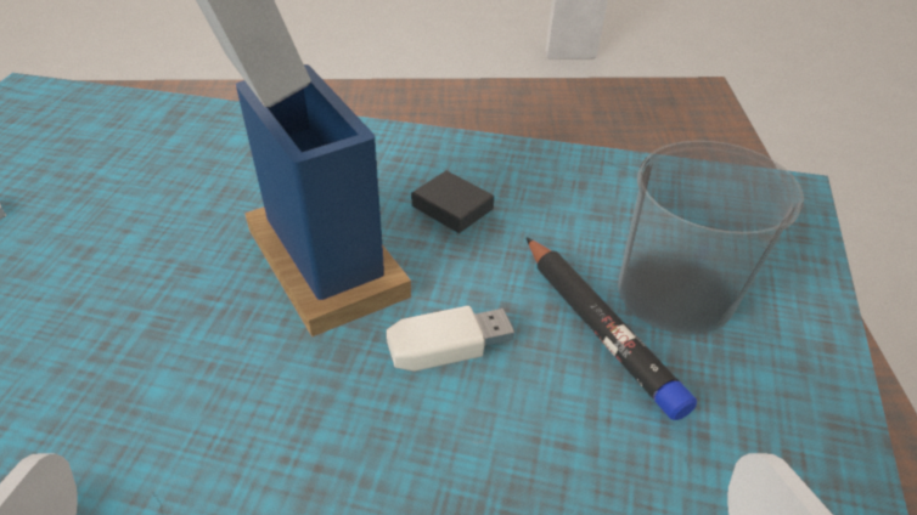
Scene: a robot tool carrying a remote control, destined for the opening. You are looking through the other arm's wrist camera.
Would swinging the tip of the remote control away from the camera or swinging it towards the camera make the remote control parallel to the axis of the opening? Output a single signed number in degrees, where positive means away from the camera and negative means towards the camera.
0
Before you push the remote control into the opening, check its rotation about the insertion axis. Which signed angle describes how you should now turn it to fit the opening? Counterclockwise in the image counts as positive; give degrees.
+2°
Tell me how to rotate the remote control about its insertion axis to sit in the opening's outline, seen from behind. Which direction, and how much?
Counterclockwise, 2 degrees
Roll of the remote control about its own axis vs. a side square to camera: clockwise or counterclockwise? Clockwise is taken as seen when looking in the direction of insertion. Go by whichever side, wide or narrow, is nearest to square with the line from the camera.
Counterclockwise
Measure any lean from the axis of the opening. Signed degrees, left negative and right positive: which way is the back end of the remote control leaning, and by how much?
-16°
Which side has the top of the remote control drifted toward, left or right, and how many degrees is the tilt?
Left, 16°
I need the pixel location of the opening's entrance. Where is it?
(301, 108)
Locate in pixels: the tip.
(267, 70)
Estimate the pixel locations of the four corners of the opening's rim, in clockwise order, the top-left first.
(249, 85), (301, 70), (359, 134), (301, 152)
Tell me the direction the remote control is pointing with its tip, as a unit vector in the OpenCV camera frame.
[0.30, 0.59, 0.75]
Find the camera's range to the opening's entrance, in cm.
23.0 cm
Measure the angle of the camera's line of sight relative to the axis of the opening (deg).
61
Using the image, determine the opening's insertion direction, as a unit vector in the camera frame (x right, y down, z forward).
[0.03, 0.67, 0.75]
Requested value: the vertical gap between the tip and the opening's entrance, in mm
14.4
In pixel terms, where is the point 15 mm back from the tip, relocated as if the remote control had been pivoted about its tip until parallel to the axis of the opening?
(258, 21)
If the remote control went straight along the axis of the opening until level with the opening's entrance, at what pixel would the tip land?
(275, 112)
